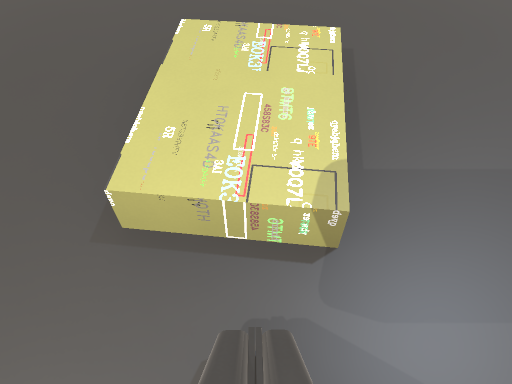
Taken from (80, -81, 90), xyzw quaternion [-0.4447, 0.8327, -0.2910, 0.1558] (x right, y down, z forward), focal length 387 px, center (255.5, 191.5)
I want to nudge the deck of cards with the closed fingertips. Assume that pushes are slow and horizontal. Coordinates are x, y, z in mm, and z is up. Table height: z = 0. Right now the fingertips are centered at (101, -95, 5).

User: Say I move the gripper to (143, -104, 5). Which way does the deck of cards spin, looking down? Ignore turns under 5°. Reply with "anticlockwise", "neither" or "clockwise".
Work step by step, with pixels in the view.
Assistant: The push goes from (255, 350) to (197, 201).
In the view, it goes mostly up.
The center of mass is at (246, 113). Projected to the push's height, it's at (246, 121).
The push's line passes left of the center of mass.
Pushing up, left of the center of mass, turns it clockwise.
Answer: clockwise

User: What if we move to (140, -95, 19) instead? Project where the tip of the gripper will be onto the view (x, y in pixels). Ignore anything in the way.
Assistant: (161, 186)
